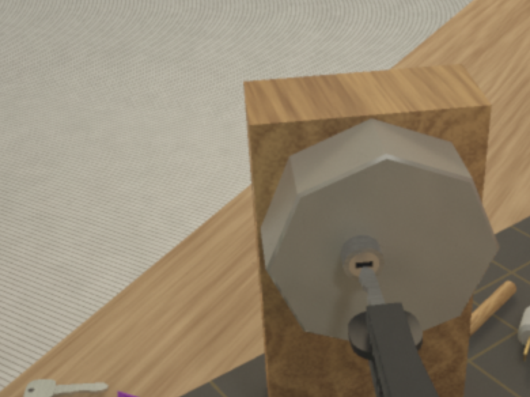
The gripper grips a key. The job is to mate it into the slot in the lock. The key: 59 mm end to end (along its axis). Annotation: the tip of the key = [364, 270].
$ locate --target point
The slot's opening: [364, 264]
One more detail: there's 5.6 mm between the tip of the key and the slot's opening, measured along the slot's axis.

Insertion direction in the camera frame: [-0.10, -0.54, 0.84]
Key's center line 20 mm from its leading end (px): [372, 296]

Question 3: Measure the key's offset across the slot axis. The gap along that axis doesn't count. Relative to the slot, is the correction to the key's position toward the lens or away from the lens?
Away from the lens

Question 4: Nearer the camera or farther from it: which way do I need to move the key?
Farther from it.

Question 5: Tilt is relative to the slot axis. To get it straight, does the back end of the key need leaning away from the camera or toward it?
Away from the camera

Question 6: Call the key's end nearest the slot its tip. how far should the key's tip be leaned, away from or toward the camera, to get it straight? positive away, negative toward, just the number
-4°
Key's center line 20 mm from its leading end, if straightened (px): [372, 298]
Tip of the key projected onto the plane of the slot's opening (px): [361, 262]
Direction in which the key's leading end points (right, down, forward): [-0.10, -0.48, 0.87]
